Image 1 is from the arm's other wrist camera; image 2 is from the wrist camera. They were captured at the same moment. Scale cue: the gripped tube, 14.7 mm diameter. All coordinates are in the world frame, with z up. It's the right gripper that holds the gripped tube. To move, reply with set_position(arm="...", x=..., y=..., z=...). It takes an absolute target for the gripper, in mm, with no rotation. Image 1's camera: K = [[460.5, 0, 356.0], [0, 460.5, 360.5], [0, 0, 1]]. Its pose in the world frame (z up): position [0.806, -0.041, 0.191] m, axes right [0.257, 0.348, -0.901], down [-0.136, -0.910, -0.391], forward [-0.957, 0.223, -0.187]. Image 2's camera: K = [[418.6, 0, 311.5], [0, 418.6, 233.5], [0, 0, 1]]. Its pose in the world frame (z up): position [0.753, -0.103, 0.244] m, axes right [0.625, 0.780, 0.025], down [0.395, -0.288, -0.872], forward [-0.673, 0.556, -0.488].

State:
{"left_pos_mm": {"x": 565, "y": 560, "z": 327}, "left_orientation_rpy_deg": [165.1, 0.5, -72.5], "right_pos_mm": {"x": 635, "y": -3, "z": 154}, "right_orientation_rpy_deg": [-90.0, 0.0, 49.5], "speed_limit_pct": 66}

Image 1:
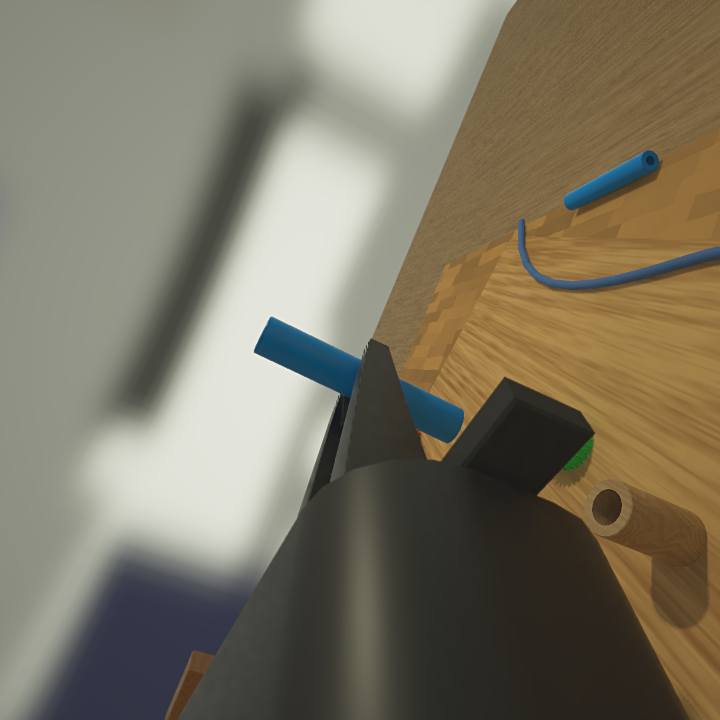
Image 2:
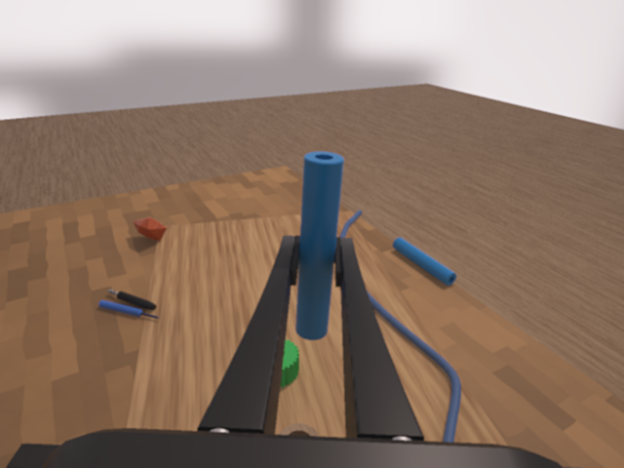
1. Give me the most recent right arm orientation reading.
[-90.0, 0.0, 49.5]
